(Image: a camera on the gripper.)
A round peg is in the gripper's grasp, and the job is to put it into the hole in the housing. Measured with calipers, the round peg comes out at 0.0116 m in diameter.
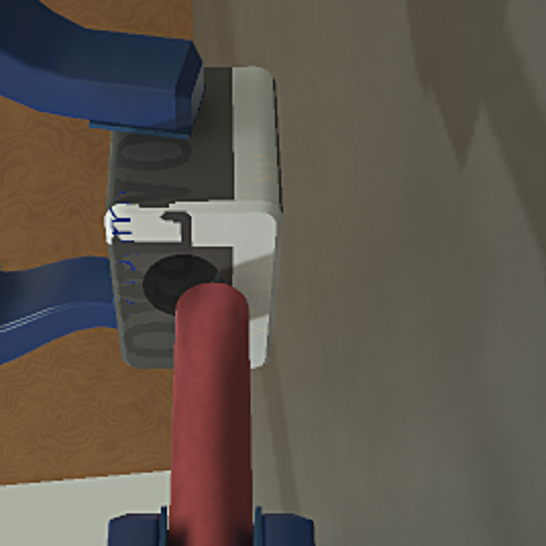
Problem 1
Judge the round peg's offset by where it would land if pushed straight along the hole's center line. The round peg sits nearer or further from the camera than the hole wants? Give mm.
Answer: Further, 3.5 mm.

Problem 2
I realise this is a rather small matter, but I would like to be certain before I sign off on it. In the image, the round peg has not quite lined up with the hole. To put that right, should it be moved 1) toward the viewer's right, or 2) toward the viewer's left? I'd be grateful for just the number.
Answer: 2

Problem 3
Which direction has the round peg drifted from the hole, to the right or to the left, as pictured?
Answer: It has drifted to the right.

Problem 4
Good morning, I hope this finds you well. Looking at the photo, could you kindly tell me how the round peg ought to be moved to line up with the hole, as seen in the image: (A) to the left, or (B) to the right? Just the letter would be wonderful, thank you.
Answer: A
